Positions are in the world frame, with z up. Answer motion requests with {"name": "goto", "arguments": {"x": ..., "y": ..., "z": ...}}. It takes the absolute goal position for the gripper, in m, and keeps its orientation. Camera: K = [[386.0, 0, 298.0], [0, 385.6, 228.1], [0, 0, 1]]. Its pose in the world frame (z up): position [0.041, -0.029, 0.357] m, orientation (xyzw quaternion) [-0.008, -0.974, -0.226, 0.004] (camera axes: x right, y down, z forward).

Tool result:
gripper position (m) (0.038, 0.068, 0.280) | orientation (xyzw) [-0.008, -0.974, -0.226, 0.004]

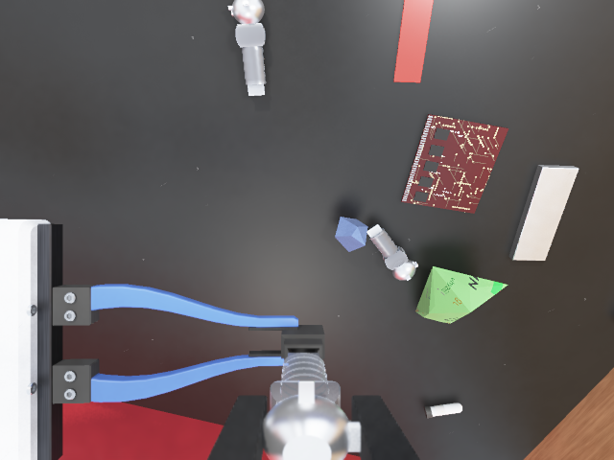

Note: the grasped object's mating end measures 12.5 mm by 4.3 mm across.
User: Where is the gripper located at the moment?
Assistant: (0.038, 0.068, 0.280)
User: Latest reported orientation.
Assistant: [-0.008, -0.974, -0.226, 0.004]
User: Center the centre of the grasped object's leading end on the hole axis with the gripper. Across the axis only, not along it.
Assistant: {"name": "goto", "arguments": {"x": 0.038, "y": 0.068, "z": 0.280}}
